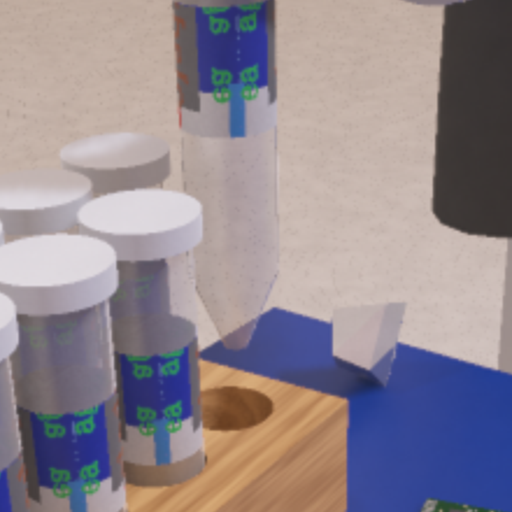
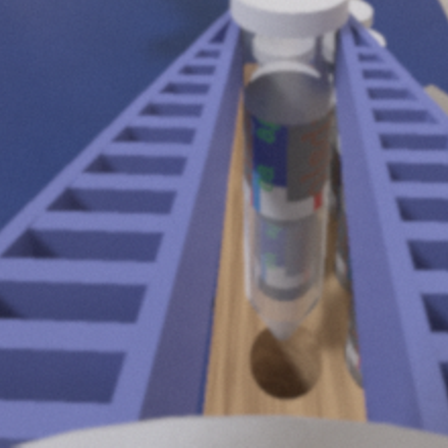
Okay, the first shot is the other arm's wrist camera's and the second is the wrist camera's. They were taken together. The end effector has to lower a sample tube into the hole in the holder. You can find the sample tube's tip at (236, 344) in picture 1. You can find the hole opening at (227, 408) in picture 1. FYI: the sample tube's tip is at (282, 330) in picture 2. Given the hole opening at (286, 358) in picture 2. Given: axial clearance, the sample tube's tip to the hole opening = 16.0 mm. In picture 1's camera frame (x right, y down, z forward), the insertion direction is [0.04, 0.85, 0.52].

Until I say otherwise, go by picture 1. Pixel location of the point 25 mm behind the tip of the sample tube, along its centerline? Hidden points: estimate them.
(232, 244)
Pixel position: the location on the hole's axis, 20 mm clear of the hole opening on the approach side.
(224, 332)
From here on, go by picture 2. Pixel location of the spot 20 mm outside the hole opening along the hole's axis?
(287, 311)
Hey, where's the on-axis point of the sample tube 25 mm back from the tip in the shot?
(284, 266)
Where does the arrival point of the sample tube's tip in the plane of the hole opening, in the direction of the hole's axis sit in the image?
(281, 367)
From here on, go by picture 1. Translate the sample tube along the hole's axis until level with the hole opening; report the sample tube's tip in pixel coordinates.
(238, 405)
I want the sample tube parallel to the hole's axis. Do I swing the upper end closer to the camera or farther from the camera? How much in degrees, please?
0 degrees
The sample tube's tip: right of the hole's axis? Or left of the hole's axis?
right
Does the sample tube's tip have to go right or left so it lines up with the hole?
left
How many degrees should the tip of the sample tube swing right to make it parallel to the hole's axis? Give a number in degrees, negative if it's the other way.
0
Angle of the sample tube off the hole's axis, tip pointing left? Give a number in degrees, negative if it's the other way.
0
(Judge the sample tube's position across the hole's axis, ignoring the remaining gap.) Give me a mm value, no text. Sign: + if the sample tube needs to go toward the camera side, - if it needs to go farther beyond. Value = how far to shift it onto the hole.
1.3
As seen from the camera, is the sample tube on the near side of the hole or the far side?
far
